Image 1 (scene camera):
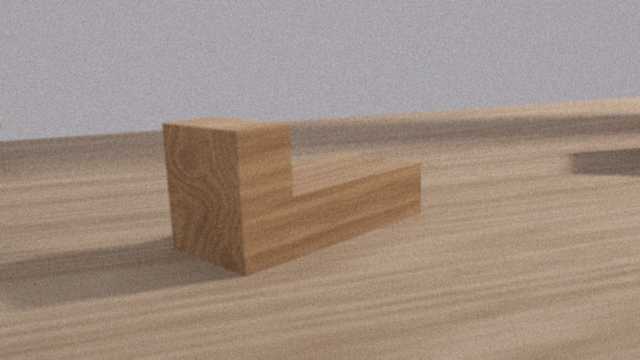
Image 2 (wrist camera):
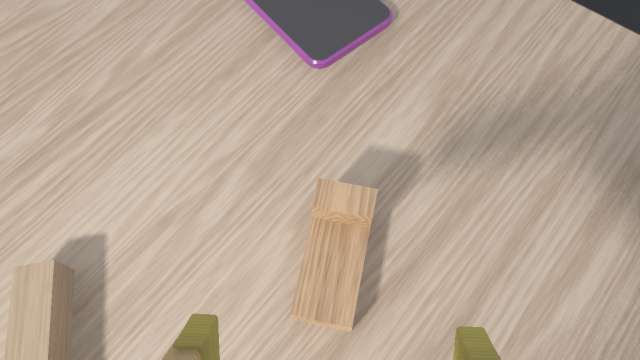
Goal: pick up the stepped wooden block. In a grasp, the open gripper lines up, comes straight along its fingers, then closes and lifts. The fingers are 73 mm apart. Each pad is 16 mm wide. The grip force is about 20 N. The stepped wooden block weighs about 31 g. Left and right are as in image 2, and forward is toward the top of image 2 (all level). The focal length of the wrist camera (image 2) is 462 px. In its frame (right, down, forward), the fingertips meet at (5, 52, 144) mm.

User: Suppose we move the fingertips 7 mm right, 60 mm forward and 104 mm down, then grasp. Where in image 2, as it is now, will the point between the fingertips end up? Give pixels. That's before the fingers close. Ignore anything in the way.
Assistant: (344, 252)

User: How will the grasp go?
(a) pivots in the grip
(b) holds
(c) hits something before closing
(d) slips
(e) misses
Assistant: b
